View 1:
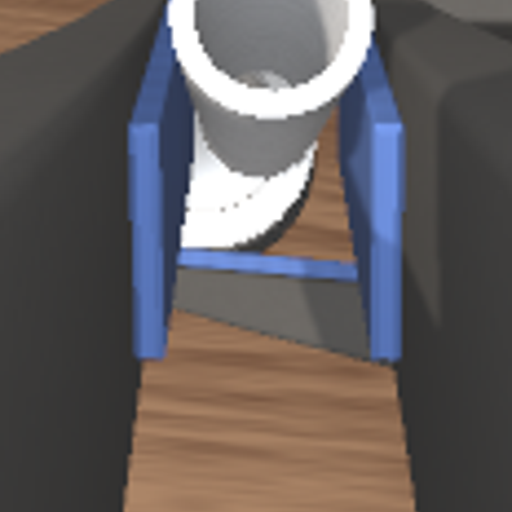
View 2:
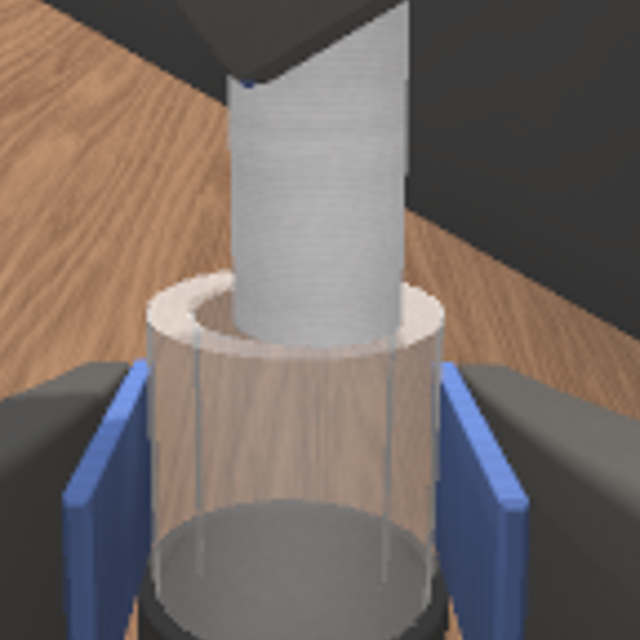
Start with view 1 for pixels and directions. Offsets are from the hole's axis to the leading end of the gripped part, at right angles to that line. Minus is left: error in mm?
6 mm

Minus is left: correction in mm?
-6 mm

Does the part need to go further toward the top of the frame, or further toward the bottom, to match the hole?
Further toward the bottom
